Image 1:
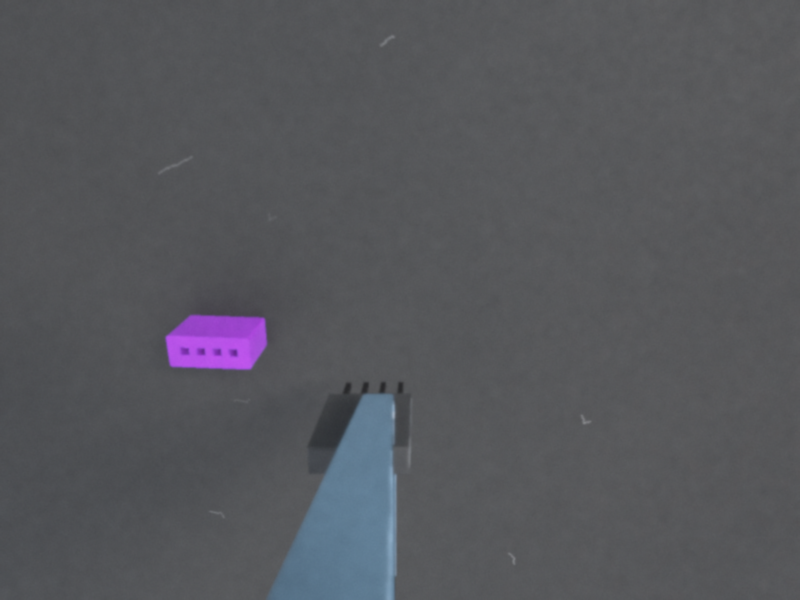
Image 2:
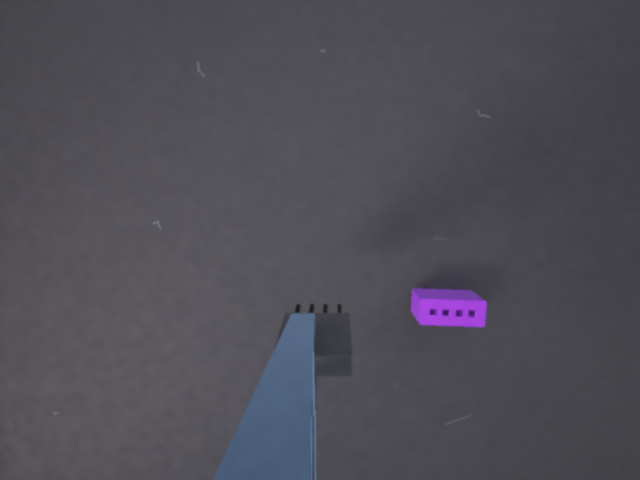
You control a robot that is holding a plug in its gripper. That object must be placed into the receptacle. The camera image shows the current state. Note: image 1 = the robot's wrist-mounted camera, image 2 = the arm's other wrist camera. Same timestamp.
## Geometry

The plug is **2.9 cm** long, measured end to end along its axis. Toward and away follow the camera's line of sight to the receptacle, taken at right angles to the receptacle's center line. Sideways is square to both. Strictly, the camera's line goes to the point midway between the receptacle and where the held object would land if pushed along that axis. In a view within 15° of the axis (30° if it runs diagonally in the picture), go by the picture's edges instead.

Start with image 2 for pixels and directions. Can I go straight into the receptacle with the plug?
No. Tilt the plug's back end 3 degrees to the right and 6 degrees nearer to the camera, pivoting on its tip. Turn it 3 degrees clockwise, as seen from its back end. Shift the plug 31.3 mm to the right and 18.4 mm further from the camera. Then slide it straight in.
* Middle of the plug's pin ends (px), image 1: [374, 384]
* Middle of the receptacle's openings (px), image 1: [208, 352]
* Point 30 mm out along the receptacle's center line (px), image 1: [134, 435]
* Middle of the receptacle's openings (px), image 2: [452, 312]
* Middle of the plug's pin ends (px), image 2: [318, 305]
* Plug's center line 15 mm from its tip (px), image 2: [316, 332]
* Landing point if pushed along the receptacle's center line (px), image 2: [319, 299]
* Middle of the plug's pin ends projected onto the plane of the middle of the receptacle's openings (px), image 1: [377, 369]
